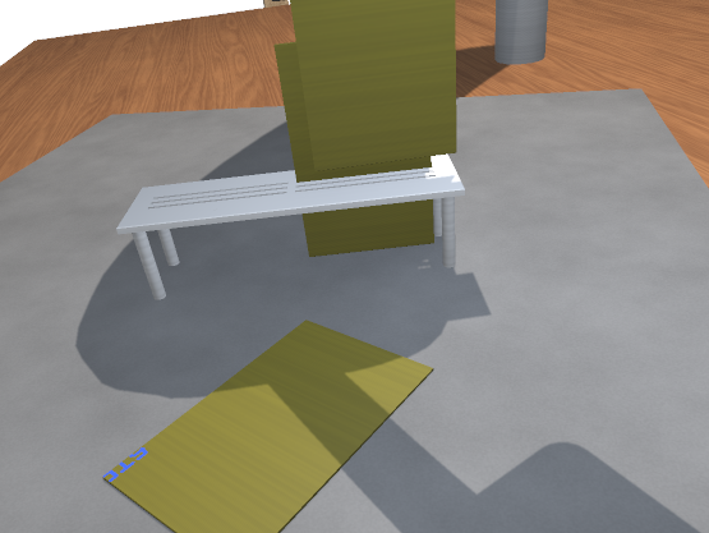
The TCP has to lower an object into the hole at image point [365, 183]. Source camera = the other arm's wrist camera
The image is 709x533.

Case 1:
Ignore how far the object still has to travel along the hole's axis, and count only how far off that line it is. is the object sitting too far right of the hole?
yes

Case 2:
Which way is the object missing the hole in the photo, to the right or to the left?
It's missing it to the right.

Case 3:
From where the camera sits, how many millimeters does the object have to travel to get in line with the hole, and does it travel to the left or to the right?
8.6 mm, to the left

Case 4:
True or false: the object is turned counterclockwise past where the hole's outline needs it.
True

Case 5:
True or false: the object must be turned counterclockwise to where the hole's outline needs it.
False
